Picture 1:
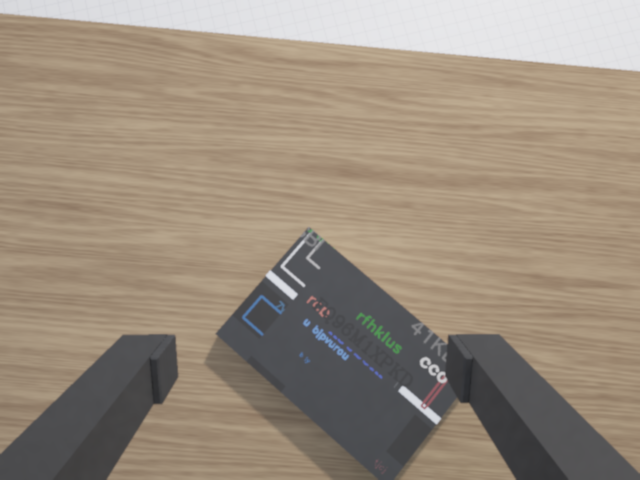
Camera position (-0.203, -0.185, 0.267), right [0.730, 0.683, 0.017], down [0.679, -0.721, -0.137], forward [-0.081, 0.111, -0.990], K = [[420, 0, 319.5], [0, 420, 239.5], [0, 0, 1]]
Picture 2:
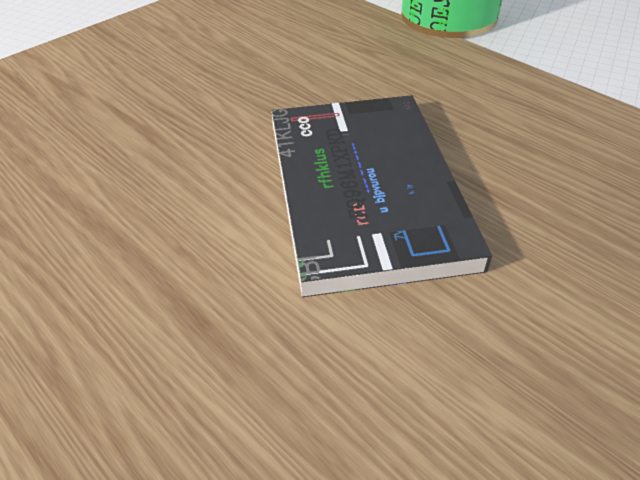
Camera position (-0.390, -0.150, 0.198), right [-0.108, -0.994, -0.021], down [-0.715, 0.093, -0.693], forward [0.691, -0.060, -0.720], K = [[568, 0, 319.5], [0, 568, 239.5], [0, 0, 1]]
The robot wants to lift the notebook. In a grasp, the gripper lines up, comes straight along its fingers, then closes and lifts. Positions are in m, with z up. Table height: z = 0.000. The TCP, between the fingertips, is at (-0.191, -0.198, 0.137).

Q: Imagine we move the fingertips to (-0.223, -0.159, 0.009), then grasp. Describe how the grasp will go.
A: It slips out as the fingers close.

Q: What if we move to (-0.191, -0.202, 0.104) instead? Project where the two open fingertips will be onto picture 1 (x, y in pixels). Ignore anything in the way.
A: (196, 352) and (411, 352)

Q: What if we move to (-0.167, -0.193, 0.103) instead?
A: (260, 377) and (474, 377)

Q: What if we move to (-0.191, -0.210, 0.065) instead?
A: (207, 354) and (381, 354)

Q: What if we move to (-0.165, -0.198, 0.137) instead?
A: (238, 416) and (510, 415)

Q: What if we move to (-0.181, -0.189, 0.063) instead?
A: (253, 334) and (423, 334)

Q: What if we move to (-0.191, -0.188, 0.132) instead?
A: (205, 329) and (461, 329)

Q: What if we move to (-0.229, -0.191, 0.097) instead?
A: (154, 261) and (355, 261)

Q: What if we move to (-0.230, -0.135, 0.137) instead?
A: (233, 124) and (481, 126)
